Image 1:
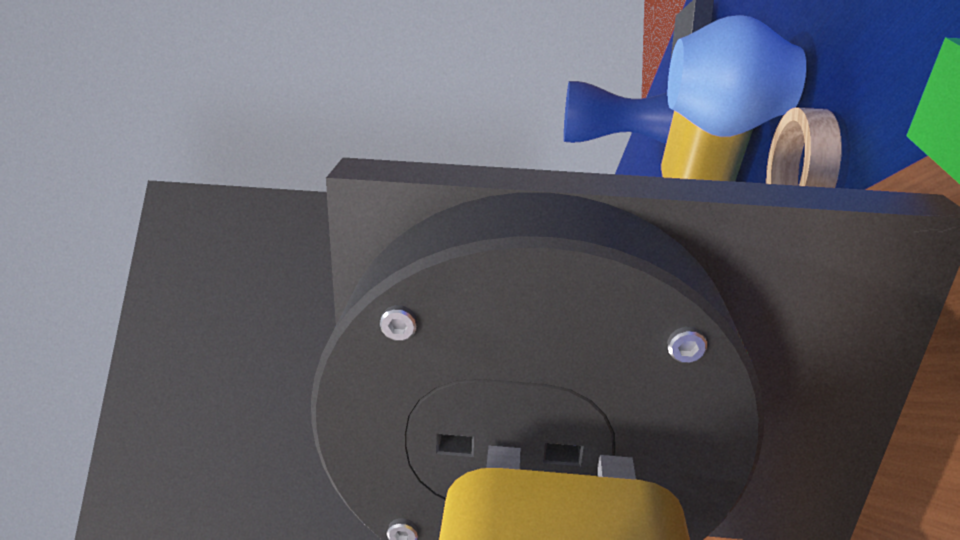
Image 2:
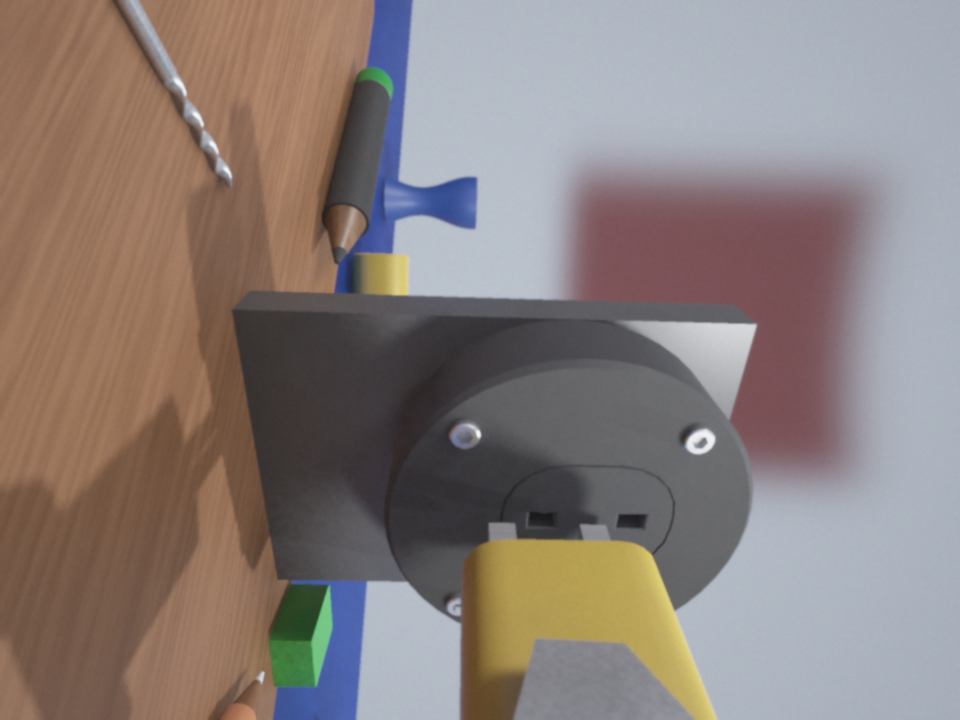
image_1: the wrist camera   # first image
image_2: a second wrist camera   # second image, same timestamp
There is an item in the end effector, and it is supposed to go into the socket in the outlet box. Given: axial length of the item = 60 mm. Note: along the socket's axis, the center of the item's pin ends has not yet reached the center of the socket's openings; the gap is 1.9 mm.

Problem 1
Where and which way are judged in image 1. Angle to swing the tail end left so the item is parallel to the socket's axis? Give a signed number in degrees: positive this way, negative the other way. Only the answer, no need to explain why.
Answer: 0
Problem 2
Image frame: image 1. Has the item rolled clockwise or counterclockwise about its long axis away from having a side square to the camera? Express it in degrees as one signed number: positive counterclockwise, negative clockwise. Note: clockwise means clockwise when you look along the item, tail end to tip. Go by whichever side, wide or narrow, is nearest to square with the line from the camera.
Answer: -6
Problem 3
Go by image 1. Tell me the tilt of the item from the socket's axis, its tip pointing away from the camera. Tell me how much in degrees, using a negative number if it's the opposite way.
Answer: -1
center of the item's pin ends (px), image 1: x=559, y=457
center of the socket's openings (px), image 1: x=508, y=449
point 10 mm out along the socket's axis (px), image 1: x=506, y=486
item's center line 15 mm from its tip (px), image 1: x=560, y=516
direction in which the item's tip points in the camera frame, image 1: [0.08, -0.47, 0.88]
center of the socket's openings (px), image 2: x=586, y=521
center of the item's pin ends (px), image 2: x=546, y=528
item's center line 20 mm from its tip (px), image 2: x=558, y=594
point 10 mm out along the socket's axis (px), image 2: x=594, y=551
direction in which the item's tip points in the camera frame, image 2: [-0.01, -0.44, 0.90]
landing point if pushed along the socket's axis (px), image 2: x=545, y=523
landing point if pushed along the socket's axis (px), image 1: x=558, y=450
